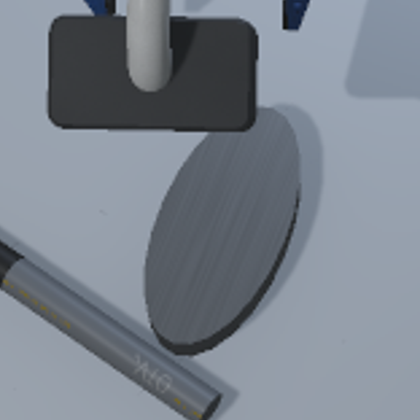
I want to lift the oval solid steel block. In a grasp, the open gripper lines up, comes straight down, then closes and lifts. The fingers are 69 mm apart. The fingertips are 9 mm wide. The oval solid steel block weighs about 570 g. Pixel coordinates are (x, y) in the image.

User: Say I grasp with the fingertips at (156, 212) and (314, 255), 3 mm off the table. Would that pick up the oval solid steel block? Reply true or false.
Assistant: true
